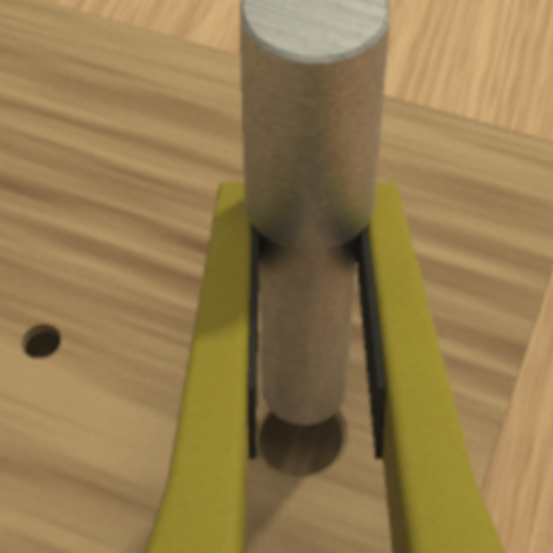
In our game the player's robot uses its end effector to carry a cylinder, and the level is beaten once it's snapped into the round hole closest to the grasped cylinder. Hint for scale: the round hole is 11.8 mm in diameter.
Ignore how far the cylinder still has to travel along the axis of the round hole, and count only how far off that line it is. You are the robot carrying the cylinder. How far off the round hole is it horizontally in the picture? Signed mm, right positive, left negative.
+0.9 mm
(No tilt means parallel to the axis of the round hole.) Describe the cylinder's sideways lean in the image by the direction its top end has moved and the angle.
Right, 2°
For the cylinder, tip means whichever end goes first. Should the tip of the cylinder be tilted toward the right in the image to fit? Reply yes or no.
yes
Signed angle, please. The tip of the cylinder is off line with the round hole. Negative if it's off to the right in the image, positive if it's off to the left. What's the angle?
2°
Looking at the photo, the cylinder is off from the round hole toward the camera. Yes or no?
No
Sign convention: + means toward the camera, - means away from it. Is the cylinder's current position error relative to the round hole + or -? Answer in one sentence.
The error is -.
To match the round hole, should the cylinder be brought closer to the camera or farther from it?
Closer
